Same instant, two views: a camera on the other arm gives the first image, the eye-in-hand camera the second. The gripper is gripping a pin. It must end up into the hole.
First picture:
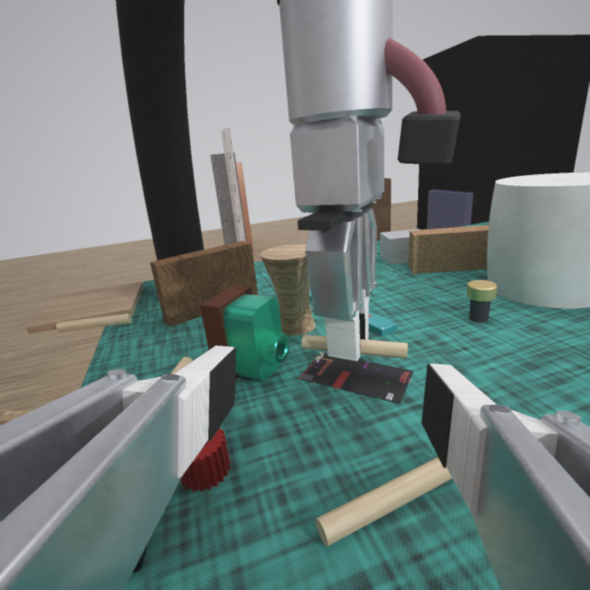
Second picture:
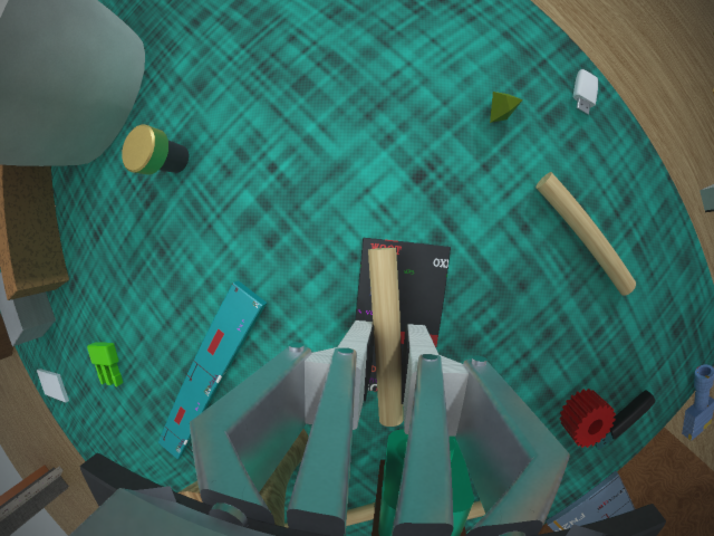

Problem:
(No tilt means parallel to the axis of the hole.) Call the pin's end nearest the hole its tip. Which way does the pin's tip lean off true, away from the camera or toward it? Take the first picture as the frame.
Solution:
Toward
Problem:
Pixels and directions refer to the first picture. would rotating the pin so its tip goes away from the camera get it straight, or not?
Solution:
yes
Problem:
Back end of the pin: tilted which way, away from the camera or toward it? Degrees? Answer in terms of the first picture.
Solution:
Away from the camera, 6°
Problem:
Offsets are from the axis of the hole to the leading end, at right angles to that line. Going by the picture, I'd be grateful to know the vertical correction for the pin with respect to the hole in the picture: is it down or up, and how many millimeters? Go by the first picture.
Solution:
Down, 7.8 mm
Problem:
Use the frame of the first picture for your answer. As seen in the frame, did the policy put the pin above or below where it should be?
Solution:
Above
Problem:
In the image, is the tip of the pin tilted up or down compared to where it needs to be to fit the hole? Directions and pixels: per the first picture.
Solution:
down
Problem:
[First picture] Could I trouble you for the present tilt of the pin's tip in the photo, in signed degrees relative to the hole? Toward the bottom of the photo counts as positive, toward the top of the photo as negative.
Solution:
+4°
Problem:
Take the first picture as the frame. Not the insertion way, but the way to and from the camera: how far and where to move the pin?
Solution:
18.3 mm closer to the camera
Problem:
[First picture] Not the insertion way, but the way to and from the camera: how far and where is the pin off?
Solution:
18.3 mm too far from the camera
